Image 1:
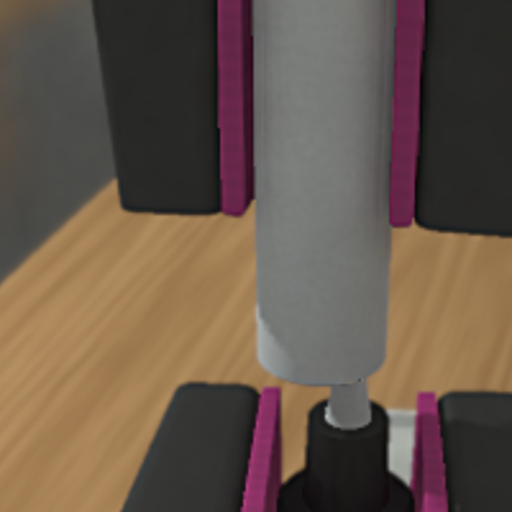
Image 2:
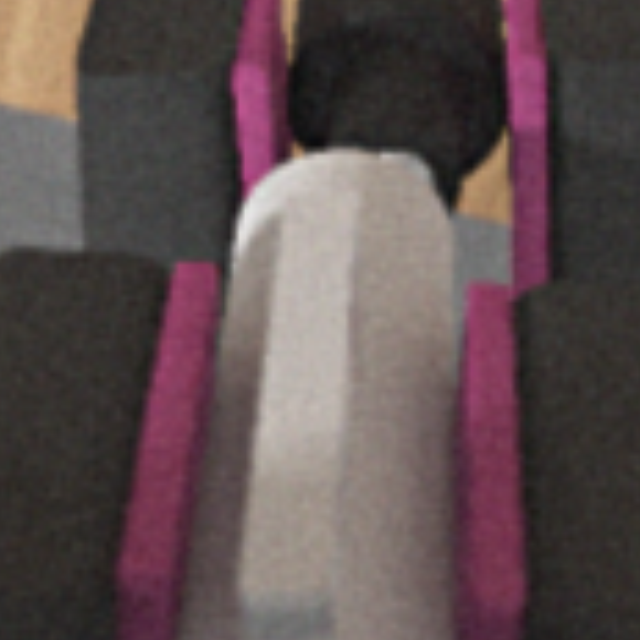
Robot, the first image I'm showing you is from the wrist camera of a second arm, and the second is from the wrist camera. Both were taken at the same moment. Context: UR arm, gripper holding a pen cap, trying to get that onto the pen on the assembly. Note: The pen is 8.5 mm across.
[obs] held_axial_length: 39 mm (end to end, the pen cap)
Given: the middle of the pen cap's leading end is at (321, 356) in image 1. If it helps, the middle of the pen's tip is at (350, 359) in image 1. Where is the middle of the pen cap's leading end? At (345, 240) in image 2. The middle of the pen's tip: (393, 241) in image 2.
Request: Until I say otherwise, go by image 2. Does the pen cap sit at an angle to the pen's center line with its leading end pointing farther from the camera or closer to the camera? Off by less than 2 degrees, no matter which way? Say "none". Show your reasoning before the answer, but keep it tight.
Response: Leading end at (345, 240)
30 mm back along its center line: (318, 619)
If it were straight, that would be at (318, 619)
The difference has a component of 0.0 px farther from the camera
At about 17.31 px/mm, that's 0.0 / 17.31 = 0.0 mm
Its rear end leans asin(0.0 / 30) = 0° that way
Answer: none
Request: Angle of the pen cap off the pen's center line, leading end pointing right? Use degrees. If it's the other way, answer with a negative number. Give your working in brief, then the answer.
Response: Leading end at (345, 240)
30 mm back along its center line: (318, 619)
If it were straight, that would be at (318, 619)
The difference has a component of 0.0 px right
At about 23.87 px/mm, that's 0.0 / 23.87 = 0.0 mm
Its rear end leans asin(0.0 / 30) = 0° that way
Answer: 0
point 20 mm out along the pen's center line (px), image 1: (356, 141)
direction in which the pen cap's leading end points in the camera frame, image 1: [-0.01, 0.87, 0.49]
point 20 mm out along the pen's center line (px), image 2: (385, 472)
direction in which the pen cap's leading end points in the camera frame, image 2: [0.06, -0.54, 0.84]
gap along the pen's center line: 0.2 mm
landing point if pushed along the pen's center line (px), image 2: (345, 238)
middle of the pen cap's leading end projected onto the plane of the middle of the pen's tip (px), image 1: (321, 357)
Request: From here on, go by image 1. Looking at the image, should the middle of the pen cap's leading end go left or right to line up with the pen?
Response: right
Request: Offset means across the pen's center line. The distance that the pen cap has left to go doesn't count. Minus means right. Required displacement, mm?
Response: -2.5 mm
